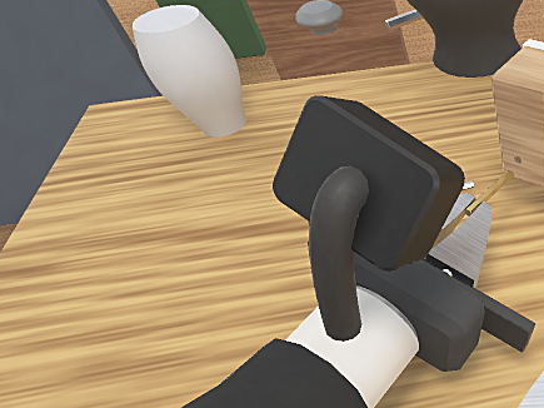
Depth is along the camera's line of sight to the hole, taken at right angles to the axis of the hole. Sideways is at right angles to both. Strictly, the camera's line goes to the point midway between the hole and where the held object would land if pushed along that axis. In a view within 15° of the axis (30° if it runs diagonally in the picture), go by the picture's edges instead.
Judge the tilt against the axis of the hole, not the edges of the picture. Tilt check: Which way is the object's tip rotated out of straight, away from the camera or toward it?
The tip is rotated 6.8° away from the camera.

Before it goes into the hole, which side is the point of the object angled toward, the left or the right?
It's angled toward the right.

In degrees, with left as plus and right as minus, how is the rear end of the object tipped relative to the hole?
+4.2°

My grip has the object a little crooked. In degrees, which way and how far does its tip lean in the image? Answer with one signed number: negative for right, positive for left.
-4.2°

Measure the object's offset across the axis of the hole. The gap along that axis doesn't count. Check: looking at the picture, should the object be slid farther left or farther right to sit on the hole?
Farther left

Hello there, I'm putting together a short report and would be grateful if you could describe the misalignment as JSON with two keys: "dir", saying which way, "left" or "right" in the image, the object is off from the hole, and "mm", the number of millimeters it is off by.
{"dir": "right", "mm": 2.1}

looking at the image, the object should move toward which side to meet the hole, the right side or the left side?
the left side

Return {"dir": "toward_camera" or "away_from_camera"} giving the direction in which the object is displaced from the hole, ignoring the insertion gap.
{"dir": "away_from_camera"}

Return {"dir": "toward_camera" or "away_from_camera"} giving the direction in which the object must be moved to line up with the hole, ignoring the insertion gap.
{"dir": "toward_camera"}

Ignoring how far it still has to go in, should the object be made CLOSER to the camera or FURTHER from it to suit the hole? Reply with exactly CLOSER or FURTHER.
CLOSER
